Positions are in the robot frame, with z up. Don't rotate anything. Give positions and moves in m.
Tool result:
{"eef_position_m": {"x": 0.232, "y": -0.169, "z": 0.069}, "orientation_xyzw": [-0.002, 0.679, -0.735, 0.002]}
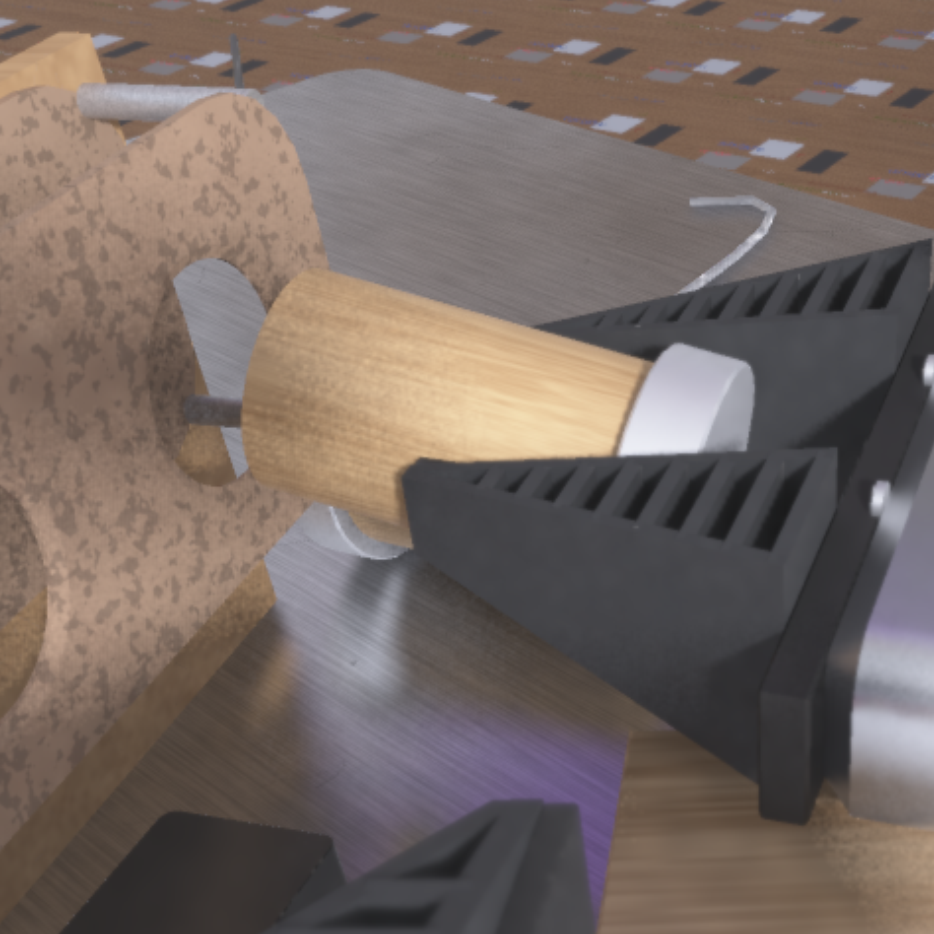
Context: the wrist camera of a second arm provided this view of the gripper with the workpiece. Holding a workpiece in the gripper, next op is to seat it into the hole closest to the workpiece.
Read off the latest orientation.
[-0.002, 0.679, -0.735, 0.002]
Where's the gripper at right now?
{"x": 0.232, "y": -0.169, "z": 0.069}
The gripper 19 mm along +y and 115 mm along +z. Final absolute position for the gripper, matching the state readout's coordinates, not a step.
{"x": 0.232, "y": -0.150, "z": 0.184}
